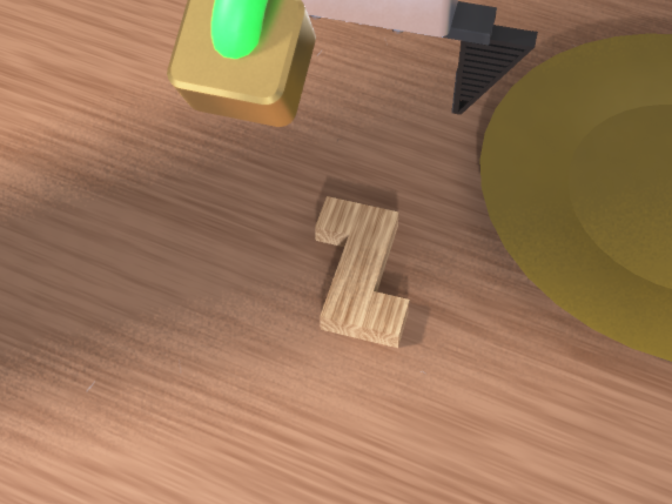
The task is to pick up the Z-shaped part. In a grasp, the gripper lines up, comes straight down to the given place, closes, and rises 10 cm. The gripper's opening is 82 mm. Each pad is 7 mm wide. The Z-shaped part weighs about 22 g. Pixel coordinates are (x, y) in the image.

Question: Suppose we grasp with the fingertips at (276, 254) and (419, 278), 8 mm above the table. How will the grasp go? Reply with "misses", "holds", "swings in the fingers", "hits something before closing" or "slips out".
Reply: holds
